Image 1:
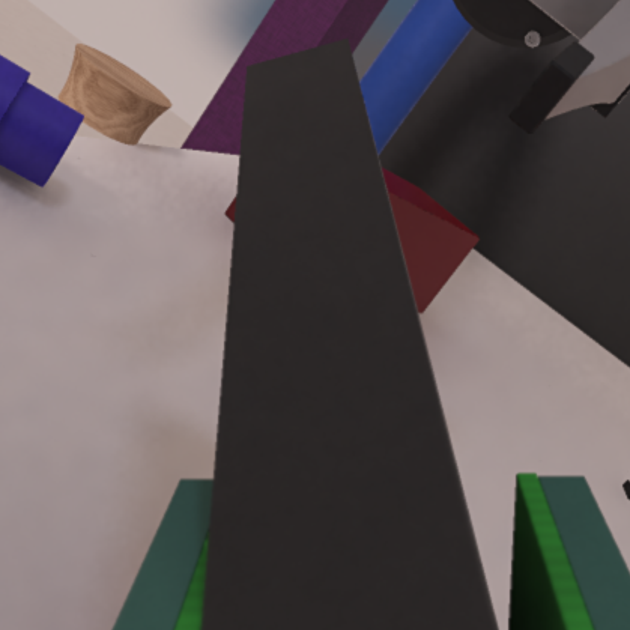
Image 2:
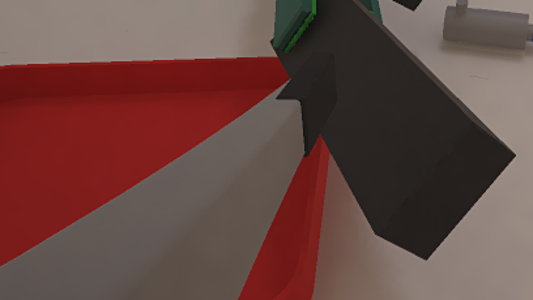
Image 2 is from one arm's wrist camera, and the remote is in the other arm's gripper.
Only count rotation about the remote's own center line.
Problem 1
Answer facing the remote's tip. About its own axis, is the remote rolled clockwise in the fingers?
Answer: Yes
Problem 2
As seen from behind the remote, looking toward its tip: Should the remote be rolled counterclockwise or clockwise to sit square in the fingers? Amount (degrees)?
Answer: Clockwise, 13°
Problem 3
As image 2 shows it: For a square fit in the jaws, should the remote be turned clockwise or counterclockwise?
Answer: Counterclockwise
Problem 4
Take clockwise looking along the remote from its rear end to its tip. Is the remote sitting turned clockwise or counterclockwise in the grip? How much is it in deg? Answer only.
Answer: Counterclockwise, 13°
